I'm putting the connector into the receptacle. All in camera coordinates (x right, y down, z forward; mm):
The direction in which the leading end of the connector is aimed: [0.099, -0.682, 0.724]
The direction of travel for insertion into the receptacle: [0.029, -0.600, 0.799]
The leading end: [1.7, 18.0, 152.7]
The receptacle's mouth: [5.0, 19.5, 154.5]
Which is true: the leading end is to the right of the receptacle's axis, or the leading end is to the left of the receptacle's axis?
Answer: Left
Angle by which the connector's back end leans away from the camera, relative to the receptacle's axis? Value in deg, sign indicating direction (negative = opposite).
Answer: +6
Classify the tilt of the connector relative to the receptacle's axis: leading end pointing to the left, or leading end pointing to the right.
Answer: Right
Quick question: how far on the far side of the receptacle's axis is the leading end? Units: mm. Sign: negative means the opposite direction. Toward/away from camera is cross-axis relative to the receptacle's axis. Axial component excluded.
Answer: -2.3
